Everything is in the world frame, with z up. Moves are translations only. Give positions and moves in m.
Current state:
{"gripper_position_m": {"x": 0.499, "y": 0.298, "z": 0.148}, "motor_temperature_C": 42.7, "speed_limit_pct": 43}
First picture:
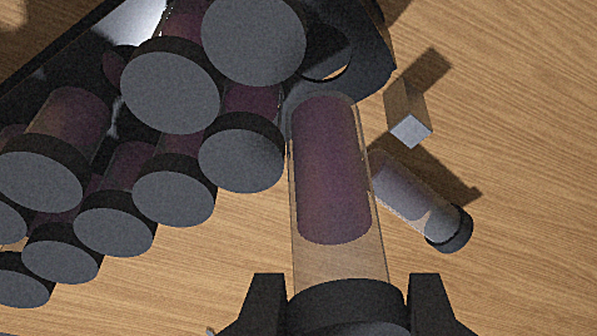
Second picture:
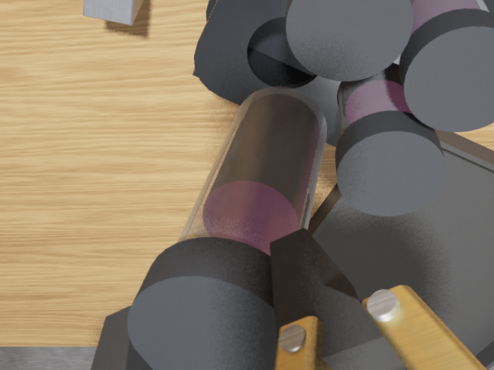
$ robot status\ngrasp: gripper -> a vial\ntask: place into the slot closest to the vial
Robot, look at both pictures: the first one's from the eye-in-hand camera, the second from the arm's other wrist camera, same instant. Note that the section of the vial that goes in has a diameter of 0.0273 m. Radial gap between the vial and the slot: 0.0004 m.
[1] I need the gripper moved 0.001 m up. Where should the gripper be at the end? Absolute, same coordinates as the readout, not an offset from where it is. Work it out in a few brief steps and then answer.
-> Now at {"x": 0.499, "y": 0.298, "z": 0.148}
Move by {"x": 0.000, "y": 0.000, "z": 0.001}
x: 0.499 + 0.000 = 0.499
y: 0.298 + 0.000 = 0.298
z: 0.148 + 0.001 = 0.149
Answer: {"x": 0.499, "y": 0.298, "z": 0.149}
